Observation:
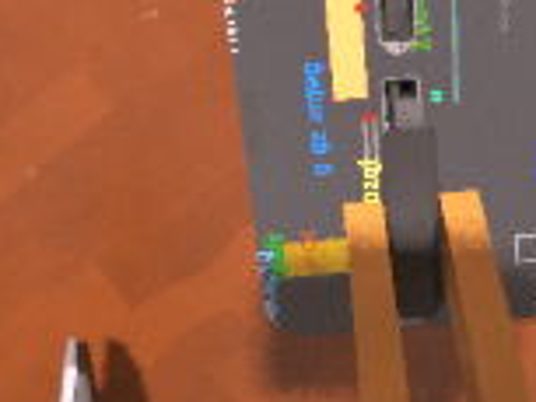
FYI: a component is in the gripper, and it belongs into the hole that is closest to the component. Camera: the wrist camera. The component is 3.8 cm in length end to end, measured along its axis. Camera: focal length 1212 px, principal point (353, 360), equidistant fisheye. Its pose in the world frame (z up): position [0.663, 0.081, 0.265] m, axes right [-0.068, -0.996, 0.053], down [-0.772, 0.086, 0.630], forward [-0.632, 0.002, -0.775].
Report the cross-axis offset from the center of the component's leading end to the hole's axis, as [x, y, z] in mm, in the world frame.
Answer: [-1.0, 0.9, 0.0]
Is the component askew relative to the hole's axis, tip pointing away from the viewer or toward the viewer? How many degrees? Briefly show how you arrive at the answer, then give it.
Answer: Tip at (412, 131)
30 mm back along its center line: (414, 249)
If it were straight, that would be at (432, 236)
The difference has a component of 9.8 px away from the viewer
At about 6.07 px/mm, that's 9.8 / 6.07 = 1.6 mm
Its back end leans asin(1.6 / 30) = 3° that way, so its tip points toward the viewer
Answer: Toward, 3°
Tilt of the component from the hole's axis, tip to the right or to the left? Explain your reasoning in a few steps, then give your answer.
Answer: Tip at (412, 131)
30 mm back along its center line: (414, 249)
If it were straight, that would be at (432, 236)
The difference has a component of 19.9 px to the left
At about 7.36 px/mm, that's 19.9 / 7.36 = 2.7 mm
Its back end leans asin(2.7 / 30) = 5° that way, so its tip points to the right
Answer: Right
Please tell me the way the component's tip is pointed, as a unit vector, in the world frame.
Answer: [0.06, -0.08, -0.99]
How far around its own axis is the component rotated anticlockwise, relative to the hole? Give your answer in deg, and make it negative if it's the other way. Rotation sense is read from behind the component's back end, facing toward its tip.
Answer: +2
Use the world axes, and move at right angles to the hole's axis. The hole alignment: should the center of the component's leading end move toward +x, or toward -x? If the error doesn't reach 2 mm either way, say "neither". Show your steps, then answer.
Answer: Move to the right ≈ -1.1 mm, along [0.12, -0.99, 0.00]
Move away from the viewer ≈ 0.8 mm, along [-0.99, -0.12, 0.00]
x: -1.1 × 0.12 + 0.8 × -0.99 = -0.9 mm
Answer: neither
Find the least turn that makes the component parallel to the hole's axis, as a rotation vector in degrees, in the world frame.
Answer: [5, 4, 0]
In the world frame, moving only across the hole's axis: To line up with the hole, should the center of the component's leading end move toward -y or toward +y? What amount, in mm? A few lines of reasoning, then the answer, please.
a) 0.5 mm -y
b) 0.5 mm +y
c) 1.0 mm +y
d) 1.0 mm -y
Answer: Move to the right ≈ -1.1 mm, along [0.12, -0.99, 0.00]
Move away from the viewer ≈ 0.8 mm, along [-0.99, -0.12, 0.00]
y: -1.1 × -0.99 + 0.8 × -0.12 = 1.0 mm
Answer: c
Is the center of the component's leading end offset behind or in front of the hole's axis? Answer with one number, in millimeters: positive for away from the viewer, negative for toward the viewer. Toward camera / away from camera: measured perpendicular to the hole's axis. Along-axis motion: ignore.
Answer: -0.8
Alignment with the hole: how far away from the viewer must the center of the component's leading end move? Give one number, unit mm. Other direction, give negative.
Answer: +0.8
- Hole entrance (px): (402, 114)
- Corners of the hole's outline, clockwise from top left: (383, 80), (416, 77), (419, 146), (387, 149)
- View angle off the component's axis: 32°
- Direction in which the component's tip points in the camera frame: [0.03, -0.68, 0.73]
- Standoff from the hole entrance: 8.1 mm
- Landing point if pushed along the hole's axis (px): (407, 108)
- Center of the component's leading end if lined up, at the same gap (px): (406, 137)
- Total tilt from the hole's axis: 6°
